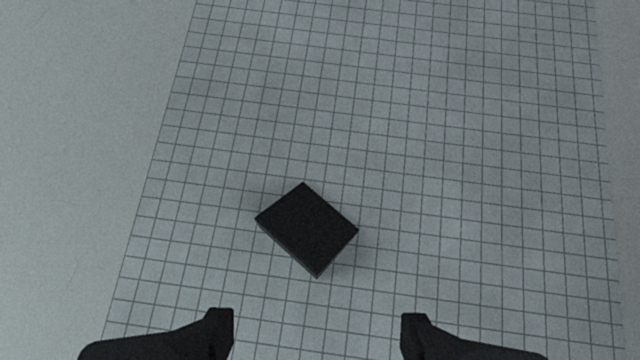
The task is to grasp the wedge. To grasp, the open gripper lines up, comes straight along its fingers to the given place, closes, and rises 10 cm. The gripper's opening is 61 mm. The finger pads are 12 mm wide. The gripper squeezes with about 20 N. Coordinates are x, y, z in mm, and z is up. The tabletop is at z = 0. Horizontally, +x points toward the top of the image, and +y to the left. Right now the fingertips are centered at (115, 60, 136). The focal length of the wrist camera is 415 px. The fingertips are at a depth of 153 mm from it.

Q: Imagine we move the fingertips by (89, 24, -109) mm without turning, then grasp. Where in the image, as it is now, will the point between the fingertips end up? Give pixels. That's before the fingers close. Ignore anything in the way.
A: (281, 186)

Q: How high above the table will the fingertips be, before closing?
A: 27 mm

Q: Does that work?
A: No
